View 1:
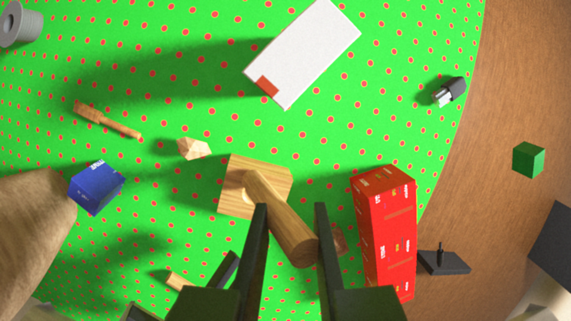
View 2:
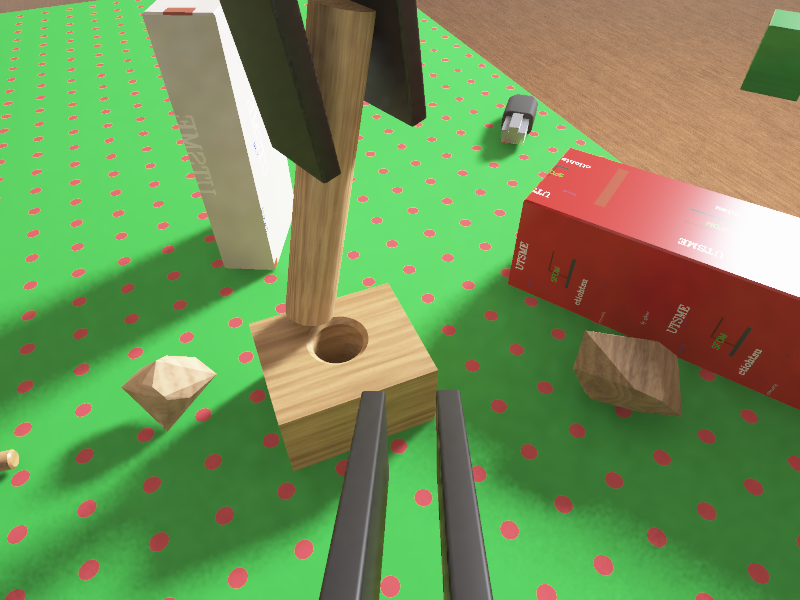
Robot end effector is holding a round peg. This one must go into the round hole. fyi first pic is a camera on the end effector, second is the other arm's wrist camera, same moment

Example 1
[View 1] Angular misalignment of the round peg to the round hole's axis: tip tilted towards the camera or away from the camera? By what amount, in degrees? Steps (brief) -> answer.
Tip at [252, 180]
50 mm back along its center line: [279, 216]
If it were straight, that would be at [252, 220]
The difference has a component of 1.7 px towards the camera
At about 1.84 px/mm, that's 1.7 / 1.84 = 0.9 mm
Its back end leans asin(0.9 / 50) = 1° that way, so its tip points away from the camera
Final answer: Away, 1°
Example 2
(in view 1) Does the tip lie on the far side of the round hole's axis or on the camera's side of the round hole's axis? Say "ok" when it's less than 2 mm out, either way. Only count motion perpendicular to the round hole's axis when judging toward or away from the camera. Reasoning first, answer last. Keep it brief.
View 1: tip at [252, 180], round hole at [255, 193]
View 2: tip at [309, 310], round hole at [337, 339]
Let g be the gap along the axis, d the offset away from view 1's camera, and s the offset to the right in view 1
s ≈ -1.8 mm
In view 1 it looks -8.8 mm out along the axis: 0.42 g + 0.91 d + 0.01 s = -8.8
In view 2 it looks 9.5 mm out along the axis: 0.64 g - 0.68 d + 0.35 s = 9.5
Solving: g = 3.7 mm, d = -11.4 mm
Final answer: Camera's side
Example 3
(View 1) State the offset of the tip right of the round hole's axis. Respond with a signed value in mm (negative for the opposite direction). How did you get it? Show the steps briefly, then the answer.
Tip at [252, 180], round hole at [255, 193]
Gap along the axis ≈ 3.6 mm
Pushed straight in, it lands at [252, 177]
Its miss has a component of 2.6 px left
Scale that way ≈ 1.51 px/mm
Offset = 2.6 / 1.51 = 1.7 mm
Final answer: -1.7
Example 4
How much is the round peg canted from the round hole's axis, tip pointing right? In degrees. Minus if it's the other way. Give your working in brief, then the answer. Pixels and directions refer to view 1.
Tip at [252, 180]
50 mm back along its center line: [279, 216]
If it were straight, that would be at [252, 220]
The difference has a component of 27.0 px right
At about 2.16 px/mm, that's 27.0 / 2.16 = 12.5 mm
Its back end leans asin(12.5 / 50) = 14° that way, so its tip points left
Final answer: -14
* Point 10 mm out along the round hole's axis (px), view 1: [255, 200]
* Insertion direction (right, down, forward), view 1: [-0.12, -0.30, 0.95]
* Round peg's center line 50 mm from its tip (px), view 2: [327, 146]
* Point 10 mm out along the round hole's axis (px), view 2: [334, 316]
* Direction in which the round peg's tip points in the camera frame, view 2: [-0.18, 0.79, 0.58]
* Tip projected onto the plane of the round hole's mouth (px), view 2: [311, 318]
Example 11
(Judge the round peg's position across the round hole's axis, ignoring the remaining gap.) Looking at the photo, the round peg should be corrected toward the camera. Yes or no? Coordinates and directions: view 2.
Yes
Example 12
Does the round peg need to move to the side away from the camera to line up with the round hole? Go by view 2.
No
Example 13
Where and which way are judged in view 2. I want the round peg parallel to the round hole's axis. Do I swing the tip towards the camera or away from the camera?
Away
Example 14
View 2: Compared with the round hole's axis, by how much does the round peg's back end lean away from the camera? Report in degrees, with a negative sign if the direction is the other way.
7
